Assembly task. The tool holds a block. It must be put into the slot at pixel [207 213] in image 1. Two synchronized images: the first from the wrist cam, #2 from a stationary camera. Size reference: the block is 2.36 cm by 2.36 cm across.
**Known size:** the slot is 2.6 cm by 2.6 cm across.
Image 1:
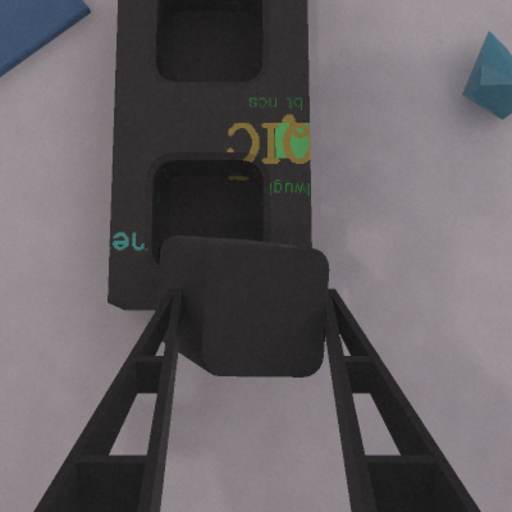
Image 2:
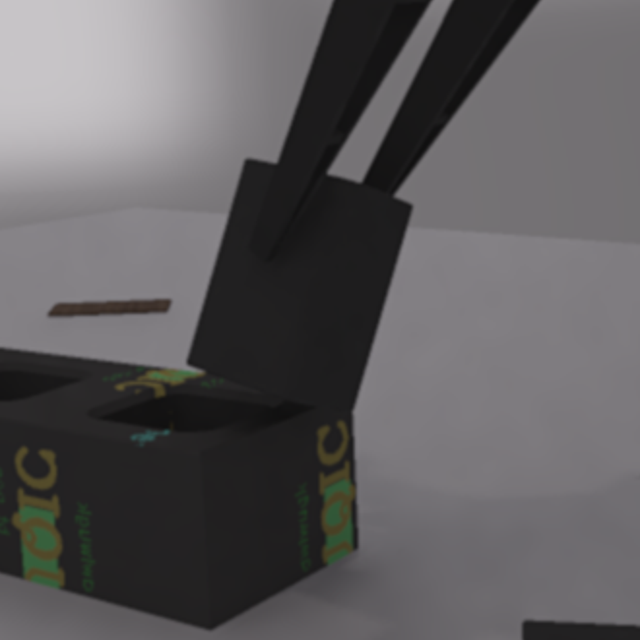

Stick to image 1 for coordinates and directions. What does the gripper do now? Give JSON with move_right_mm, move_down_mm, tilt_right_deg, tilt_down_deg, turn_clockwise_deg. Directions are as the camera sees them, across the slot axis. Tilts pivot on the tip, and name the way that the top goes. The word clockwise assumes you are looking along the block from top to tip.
{"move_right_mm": -0.7, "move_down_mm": -18.3, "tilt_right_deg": -19, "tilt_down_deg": -10, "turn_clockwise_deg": -3}
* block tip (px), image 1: [209, 290]
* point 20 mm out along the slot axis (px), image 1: [203, 197]
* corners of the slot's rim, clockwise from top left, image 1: [152, 158], [263, 158], [264, 269], [150, 269]
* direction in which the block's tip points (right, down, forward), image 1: [-0.32, 0.04, 0.95]
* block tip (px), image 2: [268, 388]
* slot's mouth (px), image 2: [183, 406]
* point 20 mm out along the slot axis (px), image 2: [177, 299]
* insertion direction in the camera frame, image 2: [0.08, 0.99, 0.14]
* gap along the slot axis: 0.5 cm
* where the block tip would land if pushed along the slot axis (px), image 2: [270, 418]
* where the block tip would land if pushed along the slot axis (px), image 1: [210, 292]
